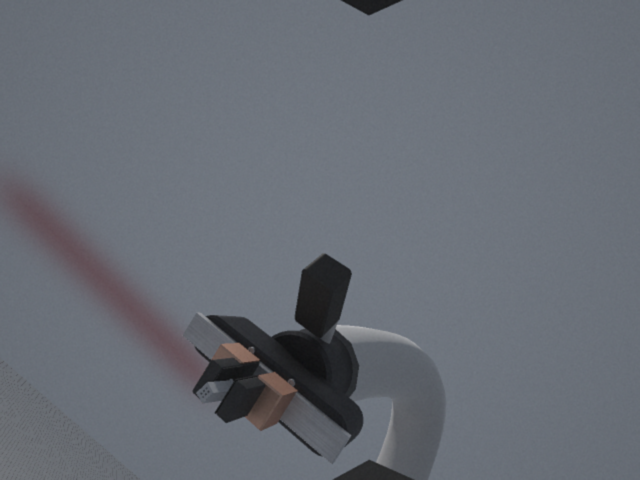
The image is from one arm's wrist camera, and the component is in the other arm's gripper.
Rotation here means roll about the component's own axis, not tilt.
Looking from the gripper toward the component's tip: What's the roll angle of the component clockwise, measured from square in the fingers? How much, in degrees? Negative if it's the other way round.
-16
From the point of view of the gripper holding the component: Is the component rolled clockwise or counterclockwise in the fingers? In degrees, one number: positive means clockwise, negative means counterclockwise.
-16
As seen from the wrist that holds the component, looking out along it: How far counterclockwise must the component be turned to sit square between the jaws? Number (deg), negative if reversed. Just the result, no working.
-16
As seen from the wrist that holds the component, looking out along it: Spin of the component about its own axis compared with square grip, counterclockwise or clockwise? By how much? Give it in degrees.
16° counterclockwise
